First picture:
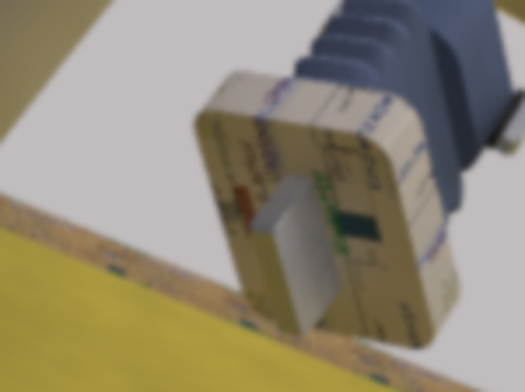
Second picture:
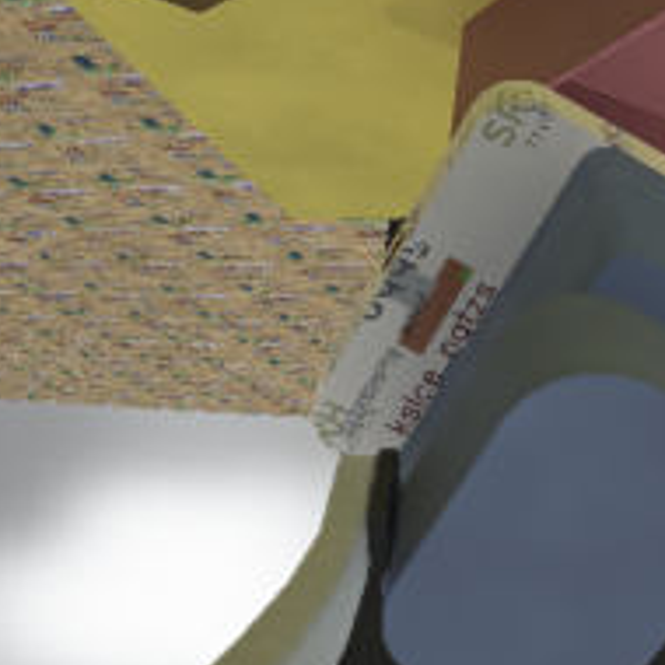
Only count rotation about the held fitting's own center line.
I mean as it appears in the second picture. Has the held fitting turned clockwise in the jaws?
yes
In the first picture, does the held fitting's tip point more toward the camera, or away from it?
toward
